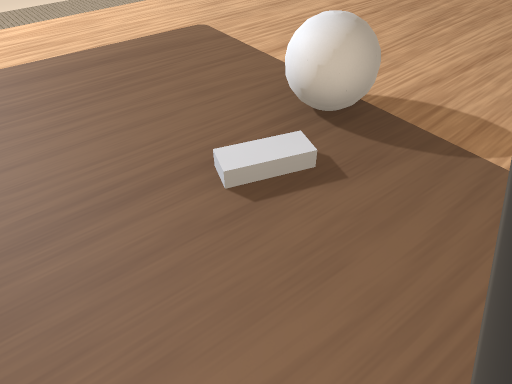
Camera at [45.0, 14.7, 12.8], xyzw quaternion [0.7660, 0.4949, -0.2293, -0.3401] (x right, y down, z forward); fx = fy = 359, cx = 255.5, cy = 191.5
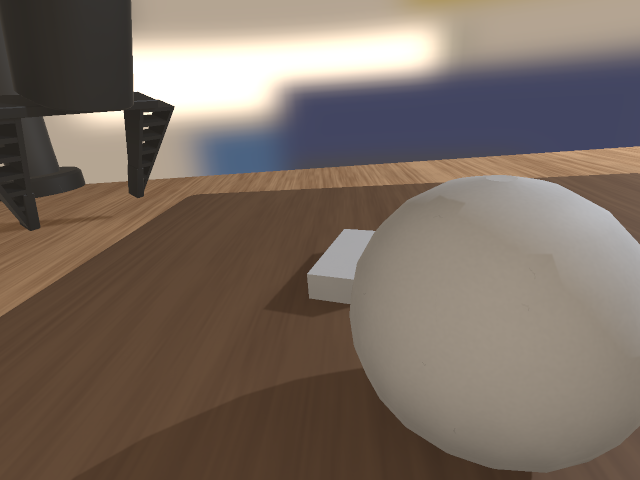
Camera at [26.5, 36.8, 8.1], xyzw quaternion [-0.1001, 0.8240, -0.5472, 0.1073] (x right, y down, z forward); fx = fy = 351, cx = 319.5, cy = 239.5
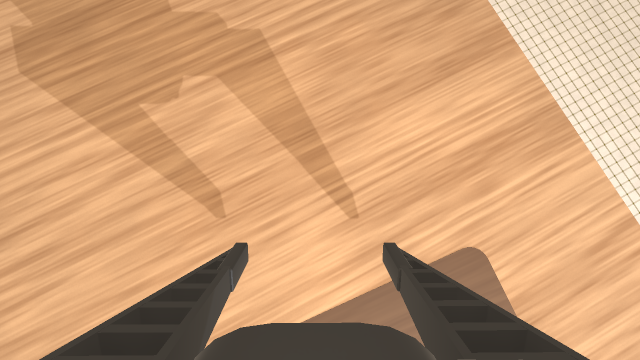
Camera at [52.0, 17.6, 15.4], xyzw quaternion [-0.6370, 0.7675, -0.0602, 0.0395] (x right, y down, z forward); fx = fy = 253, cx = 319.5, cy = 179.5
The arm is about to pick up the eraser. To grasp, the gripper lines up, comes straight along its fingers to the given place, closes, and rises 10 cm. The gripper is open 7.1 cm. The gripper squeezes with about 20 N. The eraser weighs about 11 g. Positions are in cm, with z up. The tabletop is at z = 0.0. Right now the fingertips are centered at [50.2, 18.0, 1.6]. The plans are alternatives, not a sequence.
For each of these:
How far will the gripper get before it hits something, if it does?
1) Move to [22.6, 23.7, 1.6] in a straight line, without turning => About 22.2 cm
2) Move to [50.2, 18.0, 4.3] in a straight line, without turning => All the way
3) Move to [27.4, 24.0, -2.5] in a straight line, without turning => About 8.4 cm
